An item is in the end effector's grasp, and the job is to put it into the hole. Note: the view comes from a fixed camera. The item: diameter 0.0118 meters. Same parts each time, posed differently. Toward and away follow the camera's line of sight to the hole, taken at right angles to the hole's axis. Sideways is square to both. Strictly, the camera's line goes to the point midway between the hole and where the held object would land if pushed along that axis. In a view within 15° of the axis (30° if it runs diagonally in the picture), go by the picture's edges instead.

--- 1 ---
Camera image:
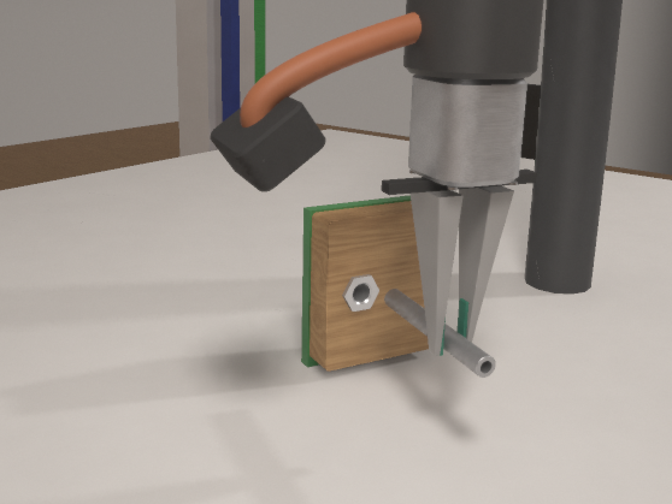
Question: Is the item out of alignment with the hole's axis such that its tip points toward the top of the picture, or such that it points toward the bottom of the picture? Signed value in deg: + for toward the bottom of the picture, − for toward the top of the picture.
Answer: -3.1
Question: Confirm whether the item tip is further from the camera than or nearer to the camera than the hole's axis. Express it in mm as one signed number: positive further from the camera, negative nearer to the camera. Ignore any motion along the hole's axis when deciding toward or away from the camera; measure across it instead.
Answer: 1.8
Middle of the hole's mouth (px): (362, 293)
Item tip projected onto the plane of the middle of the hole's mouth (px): (370, 284)

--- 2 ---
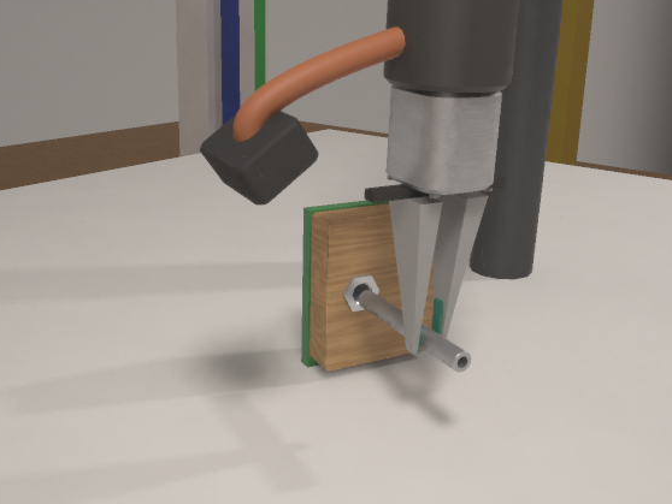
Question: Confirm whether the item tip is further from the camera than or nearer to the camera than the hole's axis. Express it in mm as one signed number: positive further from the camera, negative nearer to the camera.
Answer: 1.2
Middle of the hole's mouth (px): (362, 293)
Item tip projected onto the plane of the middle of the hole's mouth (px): (362, 296)

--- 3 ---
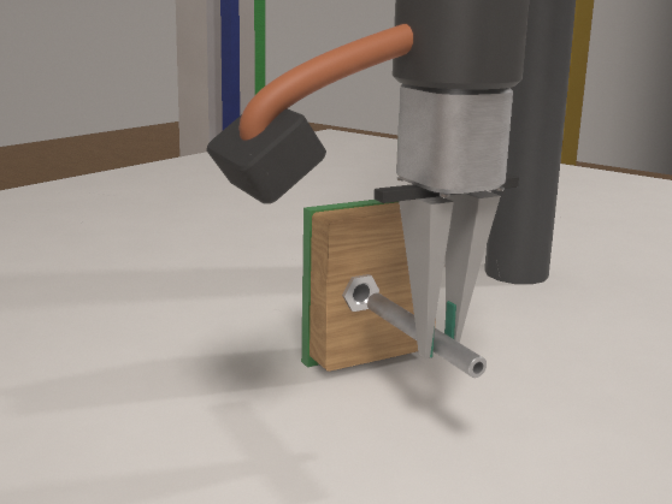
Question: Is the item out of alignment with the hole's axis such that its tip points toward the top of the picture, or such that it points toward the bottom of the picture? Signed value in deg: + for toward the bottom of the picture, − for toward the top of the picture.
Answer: 0.0
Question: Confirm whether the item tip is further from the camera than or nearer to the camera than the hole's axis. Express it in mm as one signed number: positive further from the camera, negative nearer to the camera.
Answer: 0.0
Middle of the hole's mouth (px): (362, 293)
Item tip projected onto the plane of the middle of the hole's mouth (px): (362, 293)

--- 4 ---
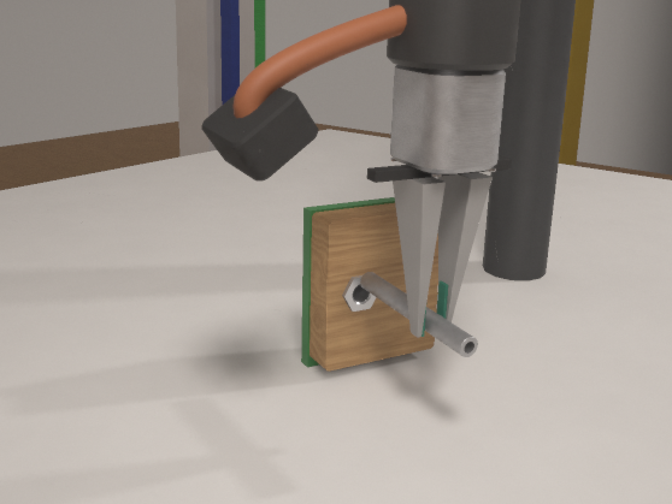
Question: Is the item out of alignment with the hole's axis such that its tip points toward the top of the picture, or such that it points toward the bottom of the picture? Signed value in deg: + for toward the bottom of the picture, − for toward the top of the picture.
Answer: -1.5
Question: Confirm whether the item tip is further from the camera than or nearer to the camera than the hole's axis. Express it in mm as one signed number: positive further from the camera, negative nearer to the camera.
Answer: -6.0
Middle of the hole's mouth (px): (362, 293)
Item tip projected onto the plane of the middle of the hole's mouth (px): (363, 277)

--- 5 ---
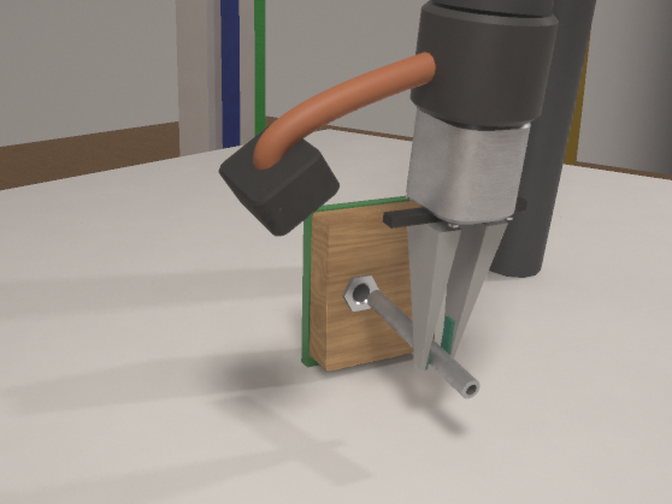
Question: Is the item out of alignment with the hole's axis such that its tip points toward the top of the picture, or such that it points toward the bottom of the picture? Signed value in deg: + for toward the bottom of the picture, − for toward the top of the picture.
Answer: -7.8
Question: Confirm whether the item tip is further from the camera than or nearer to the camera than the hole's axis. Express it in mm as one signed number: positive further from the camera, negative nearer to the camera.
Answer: 2.6
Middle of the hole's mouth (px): (362, 293)
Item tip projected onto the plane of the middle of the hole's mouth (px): (366, 293)

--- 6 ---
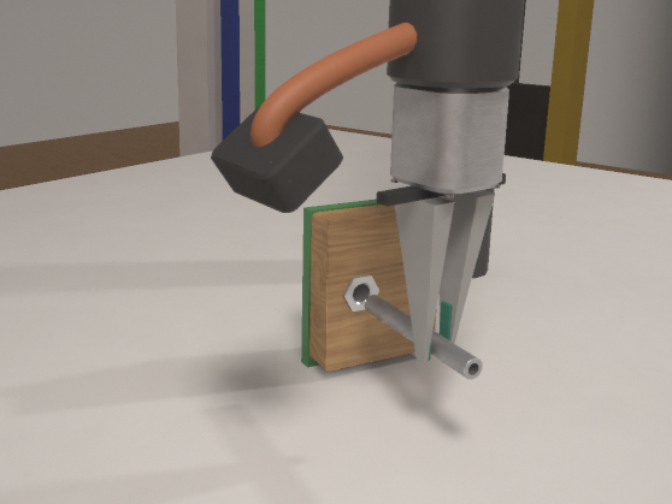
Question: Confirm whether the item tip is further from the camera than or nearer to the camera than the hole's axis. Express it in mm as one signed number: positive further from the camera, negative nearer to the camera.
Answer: -2.6
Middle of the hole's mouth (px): (362, 293)
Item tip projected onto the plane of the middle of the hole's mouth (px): (358, 294)

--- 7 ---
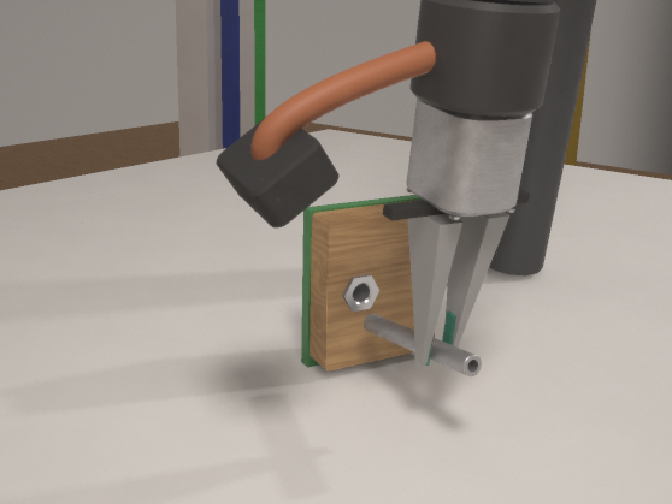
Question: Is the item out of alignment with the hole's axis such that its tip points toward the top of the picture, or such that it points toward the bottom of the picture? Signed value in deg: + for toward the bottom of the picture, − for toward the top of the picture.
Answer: 6.5
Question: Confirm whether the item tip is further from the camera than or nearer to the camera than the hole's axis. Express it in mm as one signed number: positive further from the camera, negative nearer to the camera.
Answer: 9.4
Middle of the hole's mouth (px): (362, 293)
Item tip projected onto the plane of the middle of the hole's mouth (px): (361, 315)

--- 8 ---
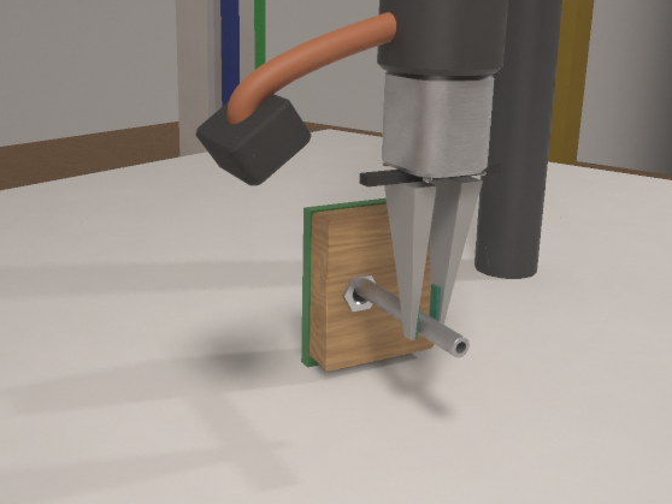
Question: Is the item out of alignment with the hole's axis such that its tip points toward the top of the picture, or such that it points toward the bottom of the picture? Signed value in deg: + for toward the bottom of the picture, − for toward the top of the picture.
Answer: 0.0
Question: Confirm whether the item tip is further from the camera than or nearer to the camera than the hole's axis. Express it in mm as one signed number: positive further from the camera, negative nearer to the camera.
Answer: -2.7
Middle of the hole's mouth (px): (362, 293)
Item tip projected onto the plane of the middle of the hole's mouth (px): (362, 286)
